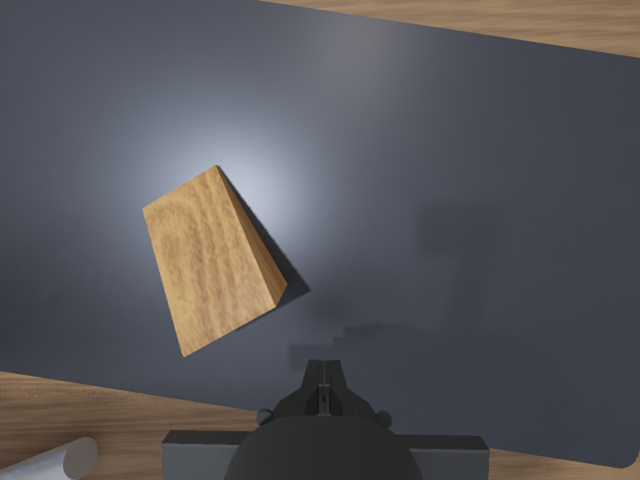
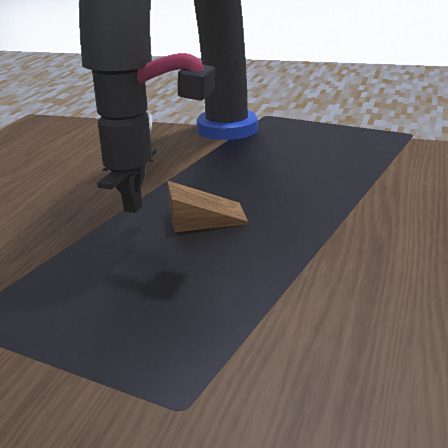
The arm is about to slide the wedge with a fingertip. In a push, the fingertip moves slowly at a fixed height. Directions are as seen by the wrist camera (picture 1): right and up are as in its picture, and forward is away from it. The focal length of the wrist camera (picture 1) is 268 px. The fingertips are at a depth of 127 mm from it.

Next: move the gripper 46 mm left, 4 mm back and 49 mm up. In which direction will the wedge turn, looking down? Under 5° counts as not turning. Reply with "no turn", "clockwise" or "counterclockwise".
counterclockwise
